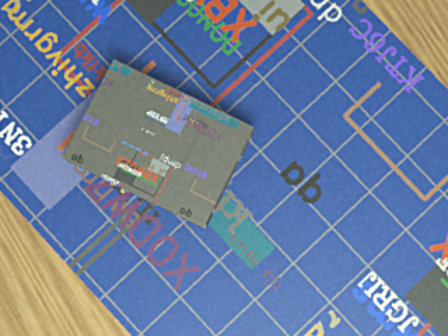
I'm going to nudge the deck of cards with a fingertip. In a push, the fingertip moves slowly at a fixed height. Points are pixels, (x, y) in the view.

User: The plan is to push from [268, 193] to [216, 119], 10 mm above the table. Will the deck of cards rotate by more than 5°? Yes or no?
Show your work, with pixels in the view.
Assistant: In the view, it goes mostly up.
The center of mass is at [159, 144].
The push's line passes right of the center of mass.
Pushing up, right of the center of mass, turns it counterclockwise.
Answer: Yes
